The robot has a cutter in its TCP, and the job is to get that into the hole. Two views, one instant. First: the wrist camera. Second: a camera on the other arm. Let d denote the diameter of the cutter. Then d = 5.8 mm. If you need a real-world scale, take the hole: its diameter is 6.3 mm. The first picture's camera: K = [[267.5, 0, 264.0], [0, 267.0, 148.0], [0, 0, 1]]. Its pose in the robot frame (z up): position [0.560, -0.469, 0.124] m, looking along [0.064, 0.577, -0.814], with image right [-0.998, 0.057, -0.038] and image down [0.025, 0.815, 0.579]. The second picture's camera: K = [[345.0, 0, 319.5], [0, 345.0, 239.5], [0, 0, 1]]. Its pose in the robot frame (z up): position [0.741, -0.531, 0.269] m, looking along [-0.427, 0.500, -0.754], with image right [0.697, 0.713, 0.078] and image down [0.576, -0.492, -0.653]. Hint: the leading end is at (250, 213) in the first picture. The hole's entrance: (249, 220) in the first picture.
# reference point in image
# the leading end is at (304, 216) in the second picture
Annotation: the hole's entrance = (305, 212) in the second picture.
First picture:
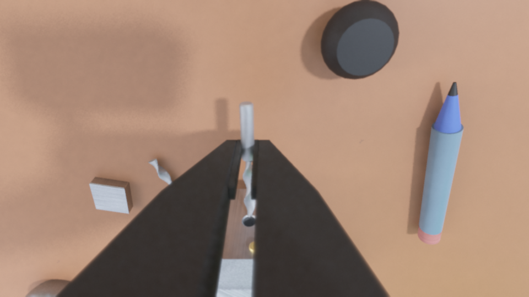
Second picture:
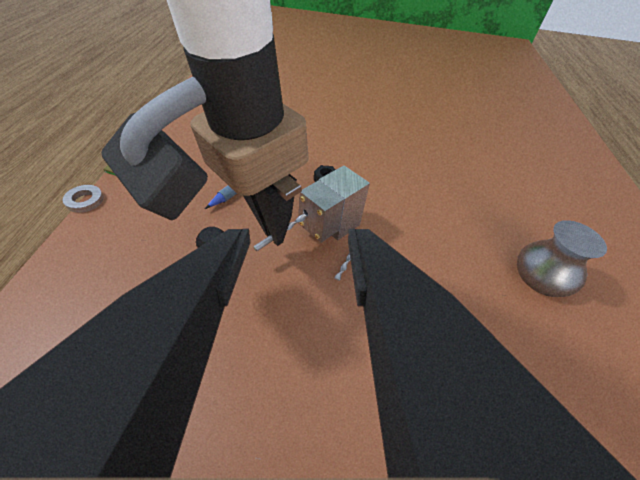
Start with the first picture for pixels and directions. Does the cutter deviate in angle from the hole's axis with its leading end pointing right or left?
left

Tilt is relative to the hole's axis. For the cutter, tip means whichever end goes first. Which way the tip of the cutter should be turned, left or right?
It should be turned to the right.

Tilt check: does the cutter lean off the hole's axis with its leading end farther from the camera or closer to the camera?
closer

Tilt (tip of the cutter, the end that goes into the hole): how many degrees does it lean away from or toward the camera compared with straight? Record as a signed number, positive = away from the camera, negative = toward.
-6°

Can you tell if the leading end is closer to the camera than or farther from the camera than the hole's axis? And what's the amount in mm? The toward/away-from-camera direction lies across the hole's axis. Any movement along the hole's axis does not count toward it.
4 mm farther

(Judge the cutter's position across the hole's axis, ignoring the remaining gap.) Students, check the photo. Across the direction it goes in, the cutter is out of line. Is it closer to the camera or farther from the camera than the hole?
Farther
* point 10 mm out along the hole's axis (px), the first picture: (247, 206)
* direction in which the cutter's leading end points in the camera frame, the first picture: [0.00, 0.88, 0.48]
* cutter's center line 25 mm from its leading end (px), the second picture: (284, 229)
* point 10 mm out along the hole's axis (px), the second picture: (297, 217)
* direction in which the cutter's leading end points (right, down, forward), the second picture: [0.75, -0.54, 0.38]
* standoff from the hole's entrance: 0 mm
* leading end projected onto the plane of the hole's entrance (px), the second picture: (305, 216)
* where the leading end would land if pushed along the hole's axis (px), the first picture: (250, 213)
